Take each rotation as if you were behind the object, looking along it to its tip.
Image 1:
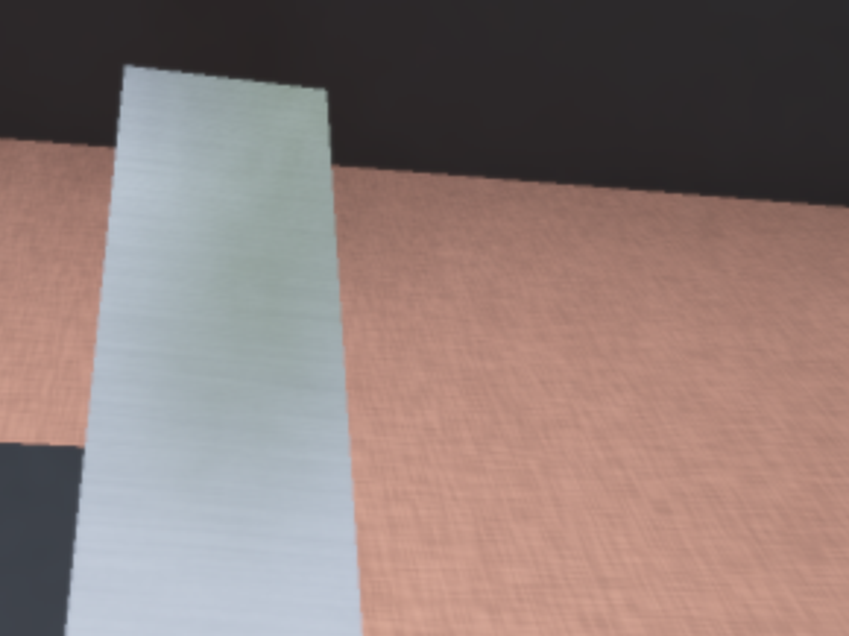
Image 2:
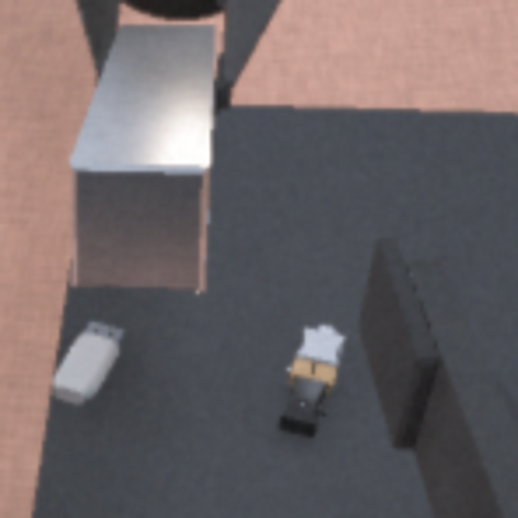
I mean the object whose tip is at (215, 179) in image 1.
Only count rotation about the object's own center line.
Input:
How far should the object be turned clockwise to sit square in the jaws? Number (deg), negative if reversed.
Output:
-6
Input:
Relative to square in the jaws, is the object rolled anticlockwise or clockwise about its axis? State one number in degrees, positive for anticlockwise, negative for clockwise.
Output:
-6
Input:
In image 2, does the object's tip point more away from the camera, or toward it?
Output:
Toward
